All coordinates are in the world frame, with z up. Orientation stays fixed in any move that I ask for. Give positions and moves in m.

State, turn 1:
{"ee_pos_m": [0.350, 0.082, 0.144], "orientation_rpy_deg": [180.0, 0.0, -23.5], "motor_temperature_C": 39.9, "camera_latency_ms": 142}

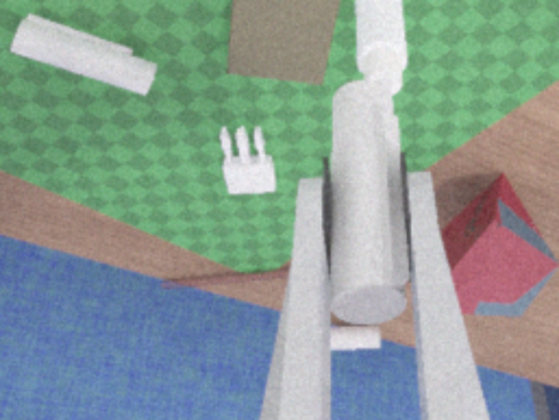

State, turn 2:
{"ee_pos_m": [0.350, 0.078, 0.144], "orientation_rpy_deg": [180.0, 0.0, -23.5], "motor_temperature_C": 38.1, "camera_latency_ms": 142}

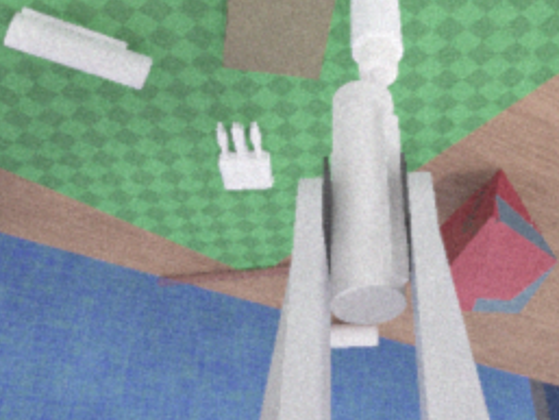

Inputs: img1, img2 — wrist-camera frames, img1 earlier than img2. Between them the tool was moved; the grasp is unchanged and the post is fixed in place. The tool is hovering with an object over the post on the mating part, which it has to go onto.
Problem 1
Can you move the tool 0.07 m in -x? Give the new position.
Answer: [0.280, 0.078, 0.144]
